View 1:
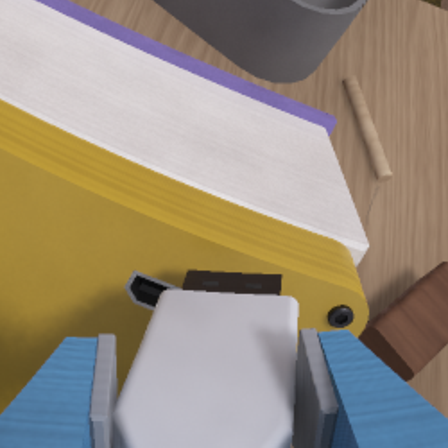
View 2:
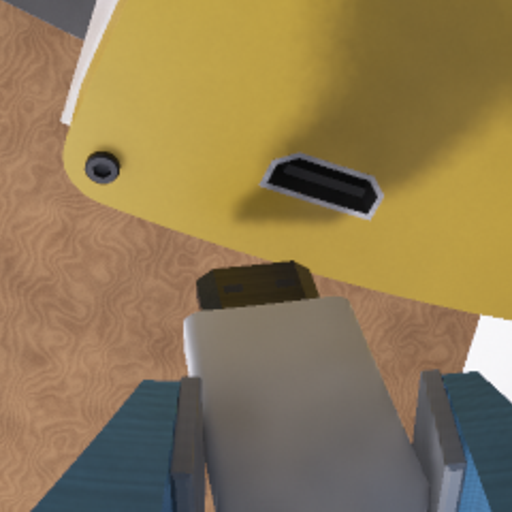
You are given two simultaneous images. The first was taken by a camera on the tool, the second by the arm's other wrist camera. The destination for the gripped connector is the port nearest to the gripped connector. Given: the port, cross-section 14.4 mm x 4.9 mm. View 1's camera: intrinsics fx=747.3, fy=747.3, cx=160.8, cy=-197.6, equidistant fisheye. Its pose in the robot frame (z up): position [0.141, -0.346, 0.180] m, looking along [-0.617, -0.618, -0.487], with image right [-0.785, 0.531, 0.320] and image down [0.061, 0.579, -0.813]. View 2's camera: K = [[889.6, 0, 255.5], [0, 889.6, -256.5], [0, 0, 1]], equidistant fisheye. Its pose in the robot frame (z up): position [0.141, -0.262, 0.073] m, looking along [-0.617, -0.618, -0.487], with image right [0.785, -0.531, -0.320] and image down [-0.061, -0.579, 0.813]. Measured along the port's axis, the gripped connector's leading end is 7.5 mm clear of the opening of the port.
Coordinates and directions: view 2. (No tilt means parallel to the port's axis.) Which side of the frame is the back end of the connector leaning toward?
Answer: Right
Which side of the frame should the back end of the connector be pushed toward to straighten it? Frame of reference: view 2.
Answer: Left
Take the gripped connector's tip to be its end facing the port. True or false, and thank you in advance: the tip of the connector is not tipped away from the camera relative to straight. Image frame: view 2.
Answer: True
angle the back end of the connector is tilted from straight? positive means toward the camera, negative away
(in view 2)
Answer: -6°
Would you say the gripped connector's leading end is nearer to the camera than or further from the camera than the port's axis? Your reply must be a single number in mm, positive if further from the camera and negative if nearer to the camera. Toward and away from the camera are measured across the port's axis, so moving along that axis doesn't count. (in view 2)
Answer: 7
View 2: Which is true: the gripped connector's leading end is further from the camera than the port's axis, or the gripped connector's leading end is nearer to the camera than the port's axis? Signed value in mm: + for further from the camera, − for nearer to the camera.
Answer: 7
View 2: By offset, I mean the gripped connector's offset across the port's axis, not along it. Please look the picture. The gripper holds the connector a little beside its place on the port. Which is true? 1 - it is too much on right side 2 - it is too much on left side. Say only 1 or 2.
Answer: 2
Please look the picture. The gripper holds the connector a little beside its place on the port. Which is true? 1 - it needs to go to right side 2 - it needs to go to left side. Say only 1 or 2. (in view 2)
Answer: 1
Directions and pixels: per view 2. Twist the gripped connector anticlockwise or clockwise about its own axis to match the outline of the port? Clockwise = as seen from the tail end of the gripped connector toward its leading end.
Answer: Clockwise
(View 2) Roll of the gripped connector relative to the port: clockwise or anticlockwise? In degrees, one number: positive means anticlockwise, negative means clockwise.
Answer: 24
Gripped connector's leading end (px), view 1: [234, 284]
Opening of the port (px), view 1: [171, 300]
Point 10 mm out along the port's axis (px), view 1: [167, 336]
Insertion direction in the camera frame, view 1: [0.07, 0.05, 1.00]
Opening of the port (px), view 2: [326, 184]
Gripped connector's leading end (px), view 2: [252, 276]
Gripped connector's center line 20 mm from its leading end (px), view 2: [286, 392]
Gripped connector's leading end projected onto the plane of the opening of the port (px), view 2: [248, 243]
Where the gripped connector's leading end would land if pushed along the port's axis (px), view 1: [233, 259]
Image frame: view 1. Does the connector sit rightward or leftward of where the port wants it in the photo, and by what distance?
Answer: Rightward, 10 mm
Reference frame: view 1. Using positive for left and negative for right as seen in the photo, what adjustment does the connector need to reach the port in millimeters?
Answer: +10 mm
